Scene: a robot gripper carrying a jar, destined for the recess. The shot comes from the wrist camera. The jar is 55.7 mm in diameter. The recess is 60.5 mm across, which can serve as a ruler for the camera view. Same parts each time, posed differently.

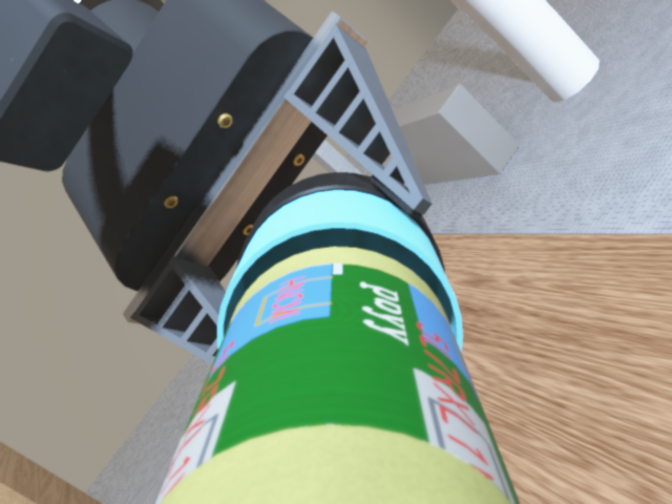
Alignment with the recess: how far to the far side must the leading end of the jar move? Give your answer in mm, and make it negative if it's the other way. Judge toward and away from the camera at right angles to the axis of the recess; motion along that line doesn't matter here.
0.0

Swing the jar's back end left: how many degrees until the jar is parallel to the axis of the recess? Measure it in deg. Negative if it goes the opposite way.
0

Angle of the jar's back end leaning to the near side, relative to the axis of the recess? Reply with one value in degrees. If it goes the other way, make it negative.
0

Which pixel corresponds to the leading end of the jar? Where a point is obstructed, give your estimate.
(339, 351)

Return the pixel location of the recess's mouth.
(339, 340)

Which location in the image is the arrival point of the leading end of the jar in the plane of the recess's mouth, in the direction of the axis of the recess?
(339, 340)

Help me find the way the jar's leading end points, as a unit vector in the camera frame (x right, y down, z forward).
[0.01, -0.29, 0.96]

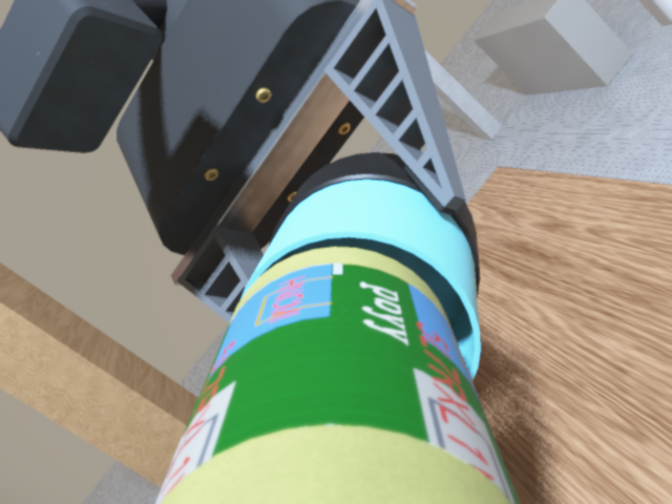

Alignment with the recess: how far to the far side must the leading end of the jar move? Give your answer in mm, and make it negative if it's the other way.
+1.1

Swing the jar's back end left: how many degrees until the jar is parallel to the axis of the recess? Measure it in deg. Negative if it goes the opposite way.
+6

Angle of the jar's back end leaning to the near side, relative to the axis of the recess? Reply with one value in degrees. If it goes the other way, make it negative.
+10

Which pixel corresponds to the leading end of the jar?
(339, 351)

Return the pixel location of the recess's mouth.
(354, 344)

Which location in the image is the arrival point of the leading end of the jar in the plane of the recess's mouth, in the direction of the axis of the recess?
(343, 337)

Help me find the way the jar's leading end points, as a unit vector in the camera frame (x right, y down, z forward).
[0.01, -0.29, 0.96]

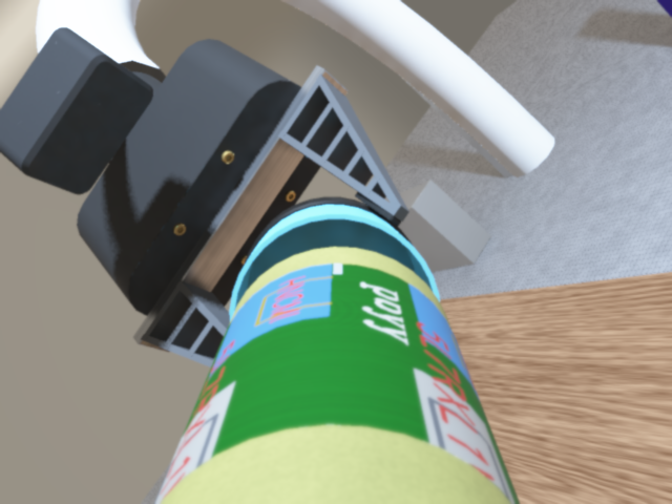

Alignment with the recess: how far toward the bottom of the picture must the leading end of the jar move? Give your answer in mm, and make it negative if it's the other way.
+0.1

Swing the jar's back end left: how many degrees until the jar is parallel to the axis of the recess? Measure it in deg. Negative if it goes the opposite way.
-2

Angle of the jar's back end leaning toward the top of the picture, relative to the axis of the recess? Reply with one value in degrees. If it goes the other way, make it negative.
-9

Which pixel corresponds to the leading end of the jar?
(339, 351)

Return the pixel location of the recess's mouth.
(335, 319)

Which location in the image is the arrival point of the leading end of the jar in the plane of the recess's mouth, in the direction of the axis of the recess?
(335, 319)

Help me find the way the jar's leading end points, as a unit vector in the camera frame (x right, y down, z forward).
[0.01, -0.29, 0.96]

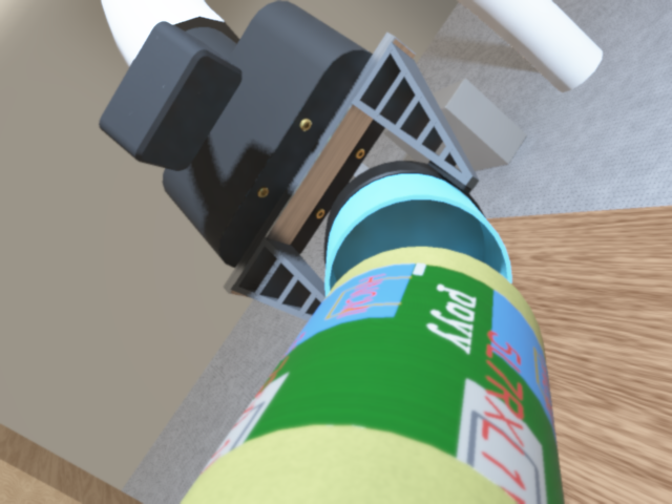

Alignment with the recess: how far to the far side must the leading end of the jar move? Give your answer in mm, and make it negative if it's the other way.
+7.1

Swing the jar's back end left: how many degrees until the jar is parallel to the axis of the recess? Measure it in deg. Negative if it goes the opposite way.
-13

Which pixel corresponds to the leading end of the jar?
(425, 353)

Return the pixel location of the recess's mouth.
(418, 286)

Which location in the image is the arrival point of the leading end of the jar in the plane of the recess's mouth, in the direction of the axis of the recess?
(402, 270)

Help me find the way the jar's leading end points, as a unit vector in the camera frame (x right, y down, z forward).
[0.24, -0.29, 0.93]
